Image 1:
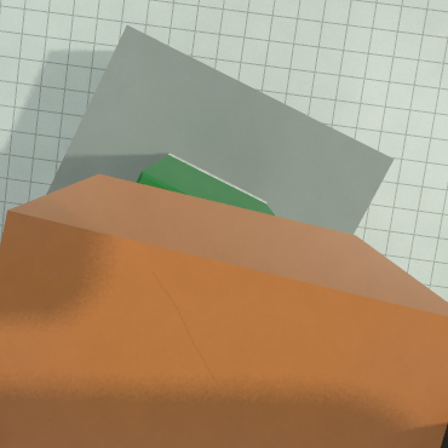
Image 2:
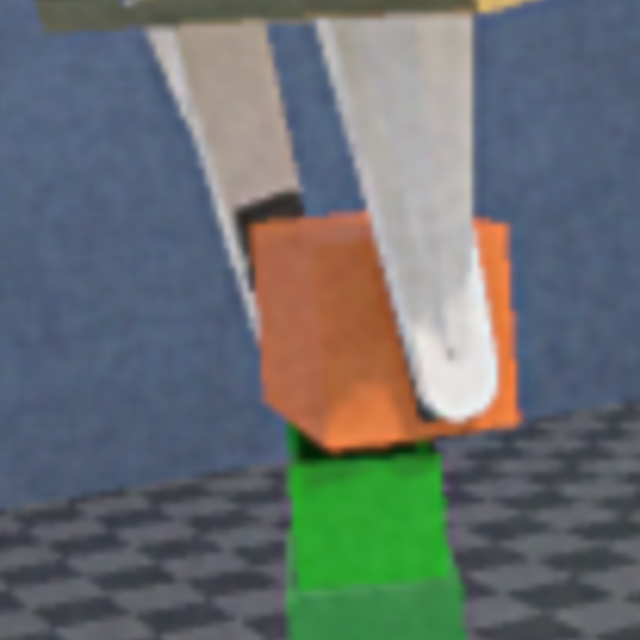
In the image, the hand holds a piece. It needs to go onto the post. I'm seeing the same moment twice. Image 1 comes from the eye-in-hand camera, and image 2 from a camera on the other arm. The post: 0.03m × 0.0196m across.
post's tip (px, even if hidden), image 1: (189, 303)
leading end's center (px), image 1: (205, 292)
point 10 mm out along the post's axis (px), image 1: (185, 338)
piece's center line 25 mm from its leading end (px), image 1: (201, 416)
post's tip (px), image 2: (358, 436)
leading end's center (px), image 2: (384, 414)
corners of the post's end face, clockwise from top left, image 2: (286, 420), (421, 409), (440, 454), (287, 466)
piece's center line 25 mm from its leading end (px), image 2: (371, 231)
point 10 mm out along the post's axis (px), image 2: (353, 364)
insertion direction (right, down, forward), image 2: [0.08, 0.98, 0.19]
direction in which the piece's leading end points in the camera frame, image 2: [0.08, 0.98, 0.19]
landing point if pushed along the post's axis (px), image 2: (385, 435)
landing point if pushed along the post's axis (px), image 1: (205, 284)
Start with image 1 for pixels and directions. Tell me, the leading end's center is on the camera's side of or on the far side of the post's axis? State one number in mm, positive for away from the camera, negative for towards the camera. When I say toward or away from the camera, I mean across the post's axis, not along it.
-3.1
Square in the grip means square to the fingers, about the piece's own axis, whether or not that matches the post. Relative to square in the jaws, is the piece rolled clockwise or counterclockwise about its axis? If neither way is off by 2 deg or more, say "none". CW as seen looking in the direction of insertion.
clockwise
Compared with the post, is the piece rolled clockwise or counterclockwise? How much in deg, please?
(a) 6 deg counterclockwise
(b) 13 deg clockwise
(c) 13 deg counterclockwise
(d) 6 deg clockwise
c
